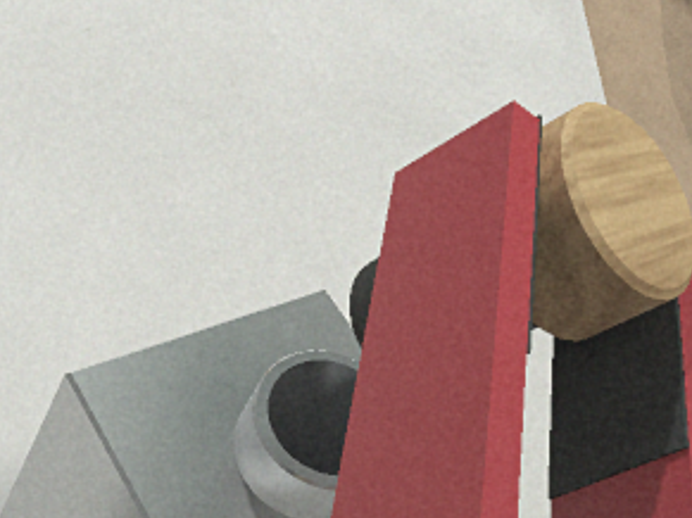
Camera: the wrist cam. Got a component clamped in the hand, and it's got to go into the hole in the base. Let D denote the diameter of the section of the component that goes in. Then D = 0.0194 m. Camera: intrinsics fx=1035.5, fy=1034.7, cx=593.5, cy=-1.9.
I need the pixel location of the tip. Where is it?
(398, 318)
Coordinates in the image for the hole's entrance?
(332, 415)
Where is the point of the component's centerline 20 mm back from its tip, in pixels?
(496, 266)
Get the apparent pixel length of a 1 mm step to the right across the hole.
6.6
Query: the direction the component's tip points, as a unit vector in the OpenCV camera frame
[-0.76, 0.49, 0.42]
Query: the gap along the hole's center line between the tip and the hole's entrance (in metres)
0.0205
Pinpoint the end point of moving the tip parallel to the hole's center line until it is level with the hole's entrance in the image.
(342, 406)
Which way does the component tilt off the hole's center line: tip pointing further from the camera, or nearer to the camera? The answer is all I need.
further
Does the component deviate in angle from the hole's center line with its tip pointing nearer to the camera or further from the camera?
further
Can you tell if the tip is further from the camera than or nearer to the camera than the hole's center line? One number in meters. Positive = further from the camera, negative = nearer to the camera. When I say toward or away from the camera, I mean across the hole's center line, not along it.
0.0024
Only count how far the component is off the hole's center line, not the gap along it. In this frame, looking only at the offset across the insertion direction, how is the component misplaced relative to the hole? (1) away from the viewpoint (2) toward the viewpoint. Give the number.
1
